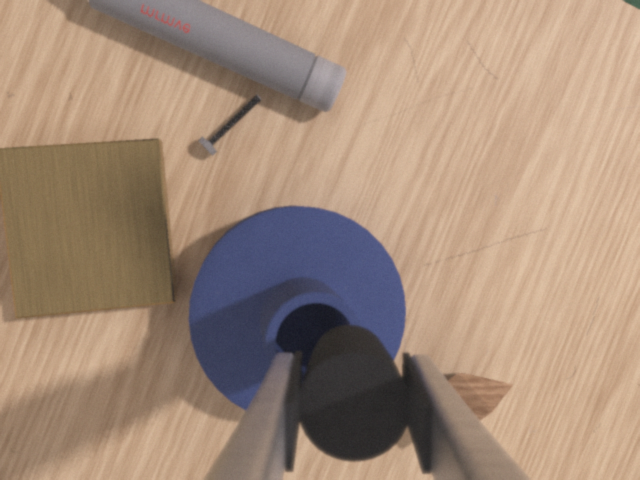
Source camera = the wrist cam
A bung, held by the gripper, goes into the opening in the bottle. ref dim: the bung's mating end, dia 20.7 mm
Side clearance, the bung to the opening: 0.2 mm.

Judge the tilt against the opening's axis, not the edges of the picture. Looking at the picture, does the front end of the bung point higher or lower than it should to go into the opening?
higher
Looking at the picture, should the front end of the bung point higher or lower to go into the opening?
lower
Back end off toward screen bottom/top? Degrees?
Toward screen bottom, 2°
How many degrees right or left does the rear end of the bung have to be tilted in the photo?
9° right.
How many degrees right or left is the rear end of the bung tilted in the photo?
9° left.
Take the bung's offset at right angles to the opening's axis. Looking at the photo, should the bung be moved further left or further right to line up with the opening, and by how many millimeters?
Further left, 6.5 mm
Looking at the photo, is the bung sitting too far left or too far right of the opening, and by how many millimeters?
Too far right, 6.5 mm
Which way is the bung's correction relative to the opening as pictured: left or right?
Left
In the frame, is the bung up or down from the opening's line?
It's down from the line in the frame.
